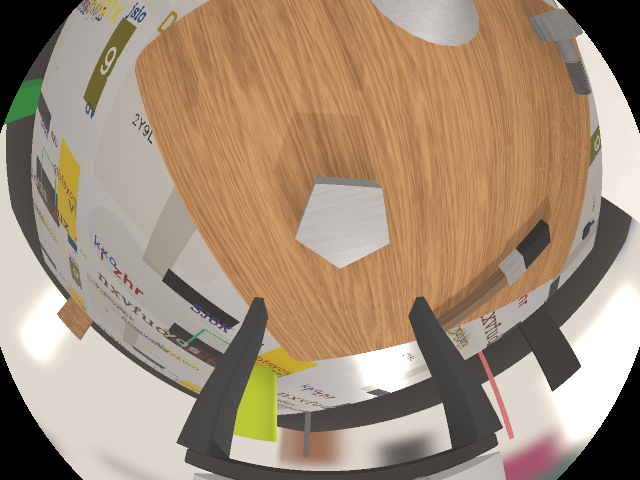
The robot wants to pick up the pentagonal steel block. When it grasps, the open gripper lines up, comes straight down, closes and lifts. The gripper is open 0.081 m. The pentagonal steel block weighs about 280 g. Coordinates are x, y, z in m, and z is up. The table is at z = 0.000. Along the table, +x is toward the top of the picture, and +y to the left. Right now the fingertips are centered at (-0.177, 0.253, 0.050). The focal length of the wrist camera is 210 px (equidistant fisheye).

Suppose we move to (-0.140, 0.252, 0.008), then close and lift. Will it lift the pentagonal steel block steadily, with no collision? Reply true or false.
true

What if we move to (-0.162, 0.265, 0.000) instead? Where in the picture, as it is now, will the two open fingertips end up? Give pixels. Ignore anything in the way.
(262, 236) and (379, 238)

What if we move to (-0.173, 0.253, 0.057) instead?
(262, 312) and (417, 311)
